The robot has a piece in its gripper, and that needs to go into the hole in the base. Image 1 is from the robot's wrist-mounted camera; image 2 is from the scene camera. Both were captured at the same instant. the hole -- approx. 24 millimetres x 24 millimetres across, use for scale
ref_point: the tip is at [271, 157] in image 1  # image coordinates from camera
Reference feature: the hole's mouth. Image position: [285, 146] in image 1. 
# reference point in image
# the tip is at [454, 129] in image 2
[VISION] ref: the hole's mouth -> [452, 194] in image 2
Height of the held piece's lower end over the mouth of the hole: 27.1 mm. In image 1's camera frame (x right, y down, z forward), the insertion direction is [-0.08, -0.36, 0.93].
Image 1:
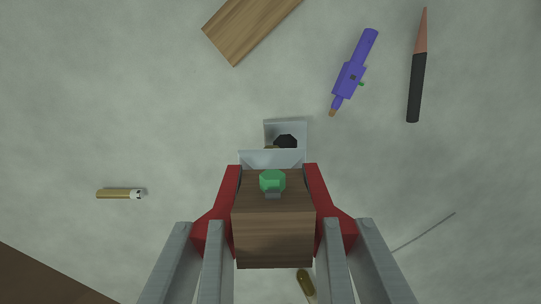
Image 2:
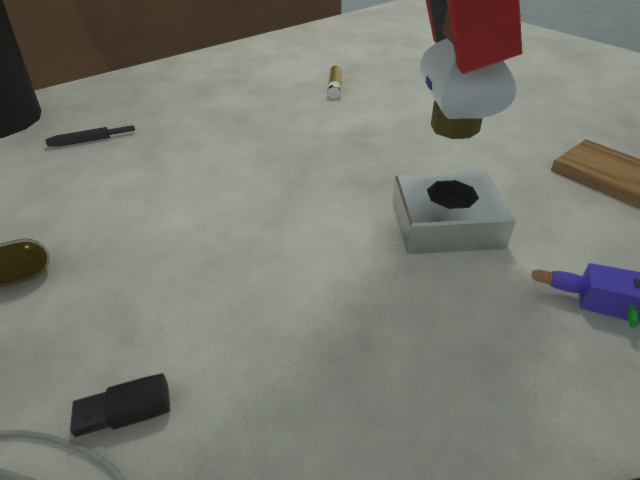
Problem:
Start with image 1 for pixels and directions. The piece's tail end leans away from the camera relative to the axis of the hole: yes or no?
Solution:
No

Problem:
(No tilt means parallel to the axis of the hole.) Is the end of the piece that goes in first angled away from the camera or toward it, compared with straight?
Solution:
away

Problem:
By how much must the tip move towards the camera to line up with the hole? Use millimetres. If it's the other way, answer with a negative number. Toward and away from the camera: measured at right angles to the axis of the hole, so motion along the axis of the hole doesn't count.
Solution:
-5.0

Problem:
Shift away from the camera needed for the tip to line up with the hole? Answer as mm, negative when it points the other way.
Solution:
5.0

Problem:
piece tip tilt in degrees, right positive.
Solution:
3.8

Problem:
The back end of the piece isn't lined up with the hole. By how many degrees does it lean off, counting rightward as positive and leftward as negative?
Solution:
-3.8°
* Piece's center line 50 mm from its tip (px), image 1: [272, 188]
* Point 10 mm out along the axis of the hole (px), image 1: [286, 149]
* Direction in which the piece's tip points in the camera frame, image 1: [0.00, -0.34, 0.94]
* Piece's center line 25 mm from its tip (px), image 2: [463, 77]
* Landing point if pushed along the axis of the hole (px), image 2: [446, 176]
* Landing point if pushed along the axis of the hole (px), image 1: [269, 146]

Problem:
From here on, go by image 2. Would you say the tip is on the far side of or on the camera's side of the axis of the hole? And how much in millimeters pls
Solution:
Far side, 14.9 mm

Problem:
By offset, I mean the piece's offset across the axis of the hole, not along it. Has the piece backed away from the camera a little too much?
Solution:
Yes

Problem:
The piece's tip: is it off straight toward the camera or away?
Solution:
Toward, by 4.6°.

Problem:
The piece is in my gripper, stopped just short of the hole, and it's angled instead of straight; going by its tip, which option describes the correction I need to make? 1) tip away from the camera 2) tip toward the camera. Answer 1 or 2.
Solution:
1
